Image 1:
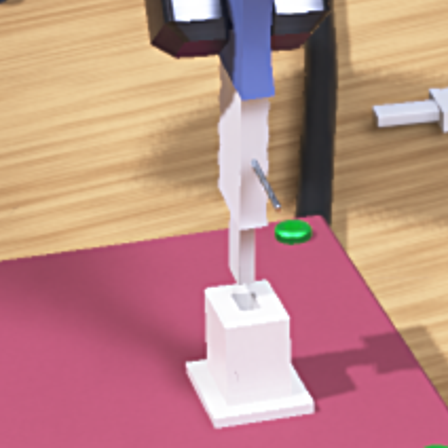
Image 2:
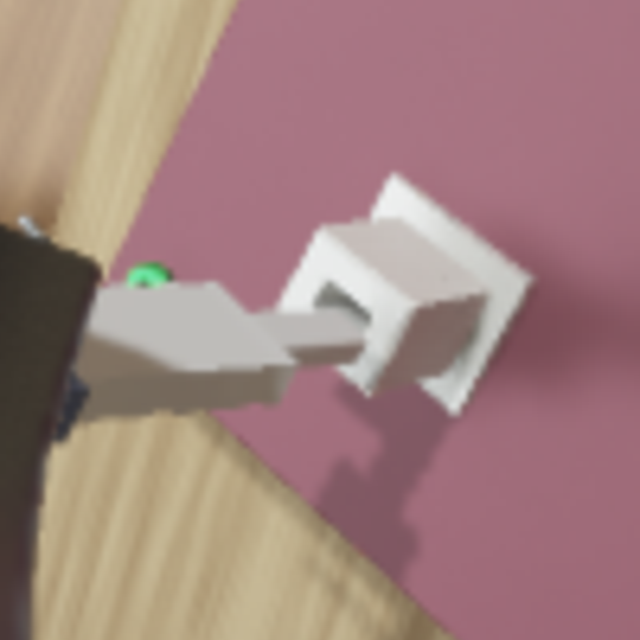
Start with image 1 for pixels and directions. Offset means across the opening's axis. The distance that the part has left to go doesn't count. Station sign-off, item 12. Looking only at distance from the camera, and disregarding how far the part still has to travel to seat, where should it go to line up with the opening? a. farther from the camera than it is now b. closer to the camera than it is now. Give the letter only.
b
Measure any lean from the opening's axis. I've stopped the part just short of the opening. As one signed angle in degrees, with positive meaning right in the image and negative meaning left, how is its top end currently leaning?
2°
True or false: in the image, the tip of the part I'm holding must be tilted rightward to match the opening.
True
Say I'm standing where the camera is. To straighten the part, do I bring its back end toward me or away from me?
Away
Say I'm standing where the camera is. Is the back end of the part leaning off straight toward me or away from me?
Toward
